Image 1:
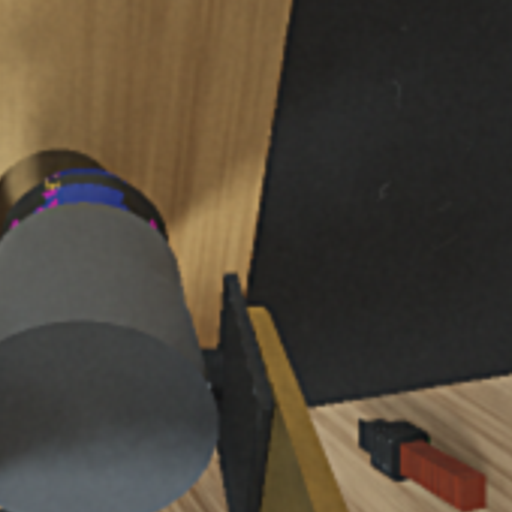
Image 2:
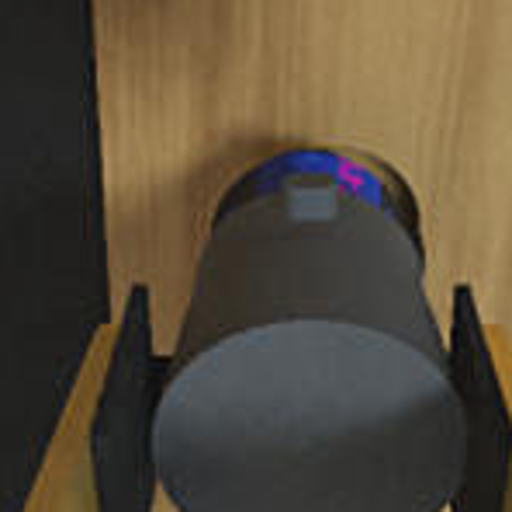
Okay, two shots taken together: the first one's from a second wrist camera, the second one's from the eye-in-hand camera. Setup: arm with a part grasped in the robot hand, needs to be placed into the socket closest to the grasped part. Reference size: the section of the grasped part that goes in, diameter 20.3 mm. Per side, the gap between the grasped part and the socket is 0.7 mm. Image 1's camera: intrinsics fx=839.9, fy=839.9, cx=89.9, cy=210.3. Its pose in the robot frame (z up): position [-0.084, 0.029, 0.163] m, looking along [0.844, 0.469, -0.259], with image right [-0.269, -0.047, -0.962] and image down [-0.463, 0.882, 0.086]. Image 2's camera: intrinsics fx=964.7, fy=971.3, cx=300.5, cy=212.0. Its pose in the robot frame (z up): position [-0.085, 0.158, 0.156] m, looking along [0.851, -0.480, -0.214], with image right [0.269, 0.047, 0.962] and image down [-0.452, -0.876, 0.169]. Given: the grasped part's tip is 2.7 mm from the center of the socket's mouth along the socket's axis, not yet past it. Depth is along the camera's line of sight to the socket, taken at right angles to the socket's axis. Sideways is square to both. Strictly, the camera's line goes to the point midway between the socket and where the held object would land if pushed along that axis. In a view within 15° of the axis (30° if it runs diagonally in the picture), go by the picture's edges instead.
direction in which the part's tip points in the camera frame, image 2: [0.00, -0.47, 0.88]
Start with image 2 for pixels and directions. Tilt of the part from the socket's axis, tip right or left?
left
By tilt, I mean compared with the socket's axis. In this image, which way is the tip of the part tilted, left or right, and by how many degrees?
Left, 14 degrees
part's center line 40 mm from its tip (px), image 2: (310, 401)
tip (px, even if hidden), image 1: (84, 222)
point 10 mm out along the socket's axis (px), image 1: (67, 241)
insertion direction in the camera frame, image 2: [0.27, -0.45, 0.85]
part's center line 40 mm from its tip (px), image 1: (82, 387)
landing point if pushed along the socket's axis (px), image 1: (80, 214)
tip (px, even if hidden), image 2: (307, 213)
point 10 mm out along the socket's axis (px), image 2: (326, 252)
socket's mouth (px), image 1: (52, 210)
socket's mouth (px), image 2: (344, 217)
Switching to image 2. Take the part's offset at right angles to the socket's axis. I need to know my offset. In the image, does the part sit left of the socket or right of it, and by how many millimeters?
Left of it, 4.8 mm
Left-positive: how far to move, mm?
-4.8 mm
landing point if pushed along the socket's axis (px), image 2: (312, 204)
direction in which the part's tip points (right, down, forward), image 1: [0.00, -0.47, 0.88]
